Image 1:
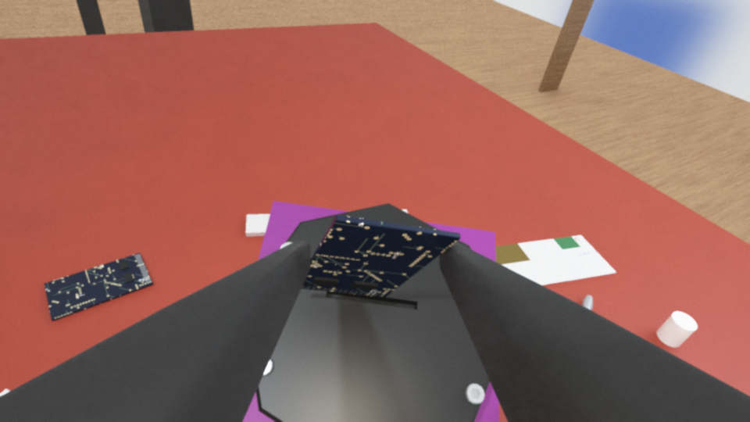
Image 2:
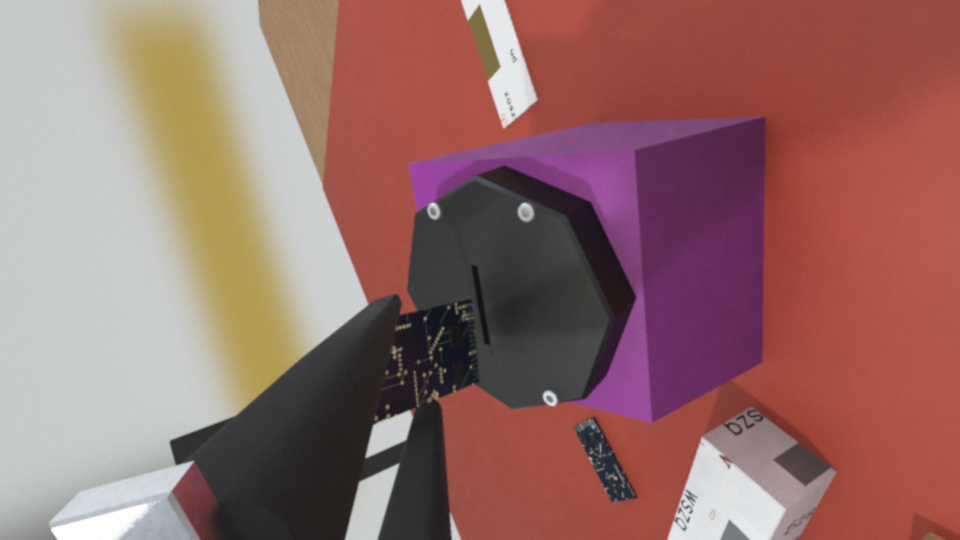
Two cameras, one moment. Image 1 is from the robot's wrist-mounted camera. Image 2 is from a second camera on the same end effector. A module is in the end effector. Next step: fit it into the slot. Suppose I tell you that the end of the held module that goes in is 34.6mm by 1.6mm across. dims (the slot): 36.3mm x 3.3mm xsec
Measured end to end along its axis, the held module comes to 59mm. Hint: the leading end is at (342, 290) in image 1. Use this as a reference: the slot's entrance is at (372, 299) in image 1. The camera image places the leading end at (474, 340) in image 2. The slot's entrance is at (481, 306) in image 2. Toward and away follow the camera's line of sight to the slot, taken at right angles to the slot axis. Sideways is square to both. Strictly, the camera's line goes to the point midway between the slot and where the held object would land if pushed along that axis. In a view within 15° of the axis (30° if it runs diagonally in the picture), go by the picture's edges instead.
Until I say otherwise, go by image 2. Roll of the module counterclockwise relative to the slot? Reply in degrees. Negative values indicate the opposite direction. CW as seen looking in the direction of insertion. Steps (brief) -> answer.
Across its leading end, its midline runs from (470, 299) to (478, 381)
Matched to the slot, that would run from (474, 299) to (474, 380)
So it's rolled about 6° counterclockwise
Answer: 6
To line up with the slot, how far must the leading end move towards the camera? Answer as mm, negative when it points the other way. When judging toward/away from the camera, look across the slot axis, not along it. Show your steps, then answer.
Image 2: leading end at (474, 340), slot at (481, 306)
Image 1: leading end at (342, 290), slot at (372, 299)
Let g be the gap along the axis, d the offset away from image 2's camera, and s the offset downward in image 2
s ≈ 10.3 mm
In image 2 it looks 10.1 mm out along the axis: 0.71 g + 0.7 d - 0.02 s = 10.1
In image 1 it looks -11.6 mm across the axis (right is positive): -0.68 d - 0.74 s = -11.6
Solving: g = 8.7 mm, d = 5.8 mm
Answer: 5.8
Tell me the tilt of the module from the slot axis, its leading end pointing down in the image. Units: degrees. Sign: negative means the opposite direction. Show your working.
Leading end at (474, 340)
30 mm back along its center line: (421, 357)
If it were straight, that would be at (425, 375)
The difference has a component of 17.5 px up in the image
At about 2.69 px/mm, that's 17.5 / 2.69 = 6.5 mm
Its back end leans asin(6.5 / 30) = 13° that way, so its leading end points down in the image
Answer: 13
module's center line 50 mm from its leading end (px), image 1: (388, 240)
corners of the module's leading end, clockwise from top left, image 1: (296, 284), (385, 293), (385, 297), (296, 288)
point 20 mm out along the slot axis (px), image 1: (376, 284)
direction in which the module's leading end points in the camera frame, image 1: [-0.32, 0.44, 0.84]
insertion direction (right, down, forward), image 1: [-0.08, 0.46, 0.88]
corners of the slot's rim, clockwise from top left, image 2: (471, 265), (477, 265), (490, 345), (484, 344)
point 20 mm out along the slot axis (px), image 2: (450, 325)
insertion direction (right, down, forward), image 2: [0.60, -0.34, 0.72]
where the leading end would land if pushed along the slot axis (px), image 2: (486, 331)
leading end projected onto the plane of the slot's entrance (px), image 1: (342, 297)
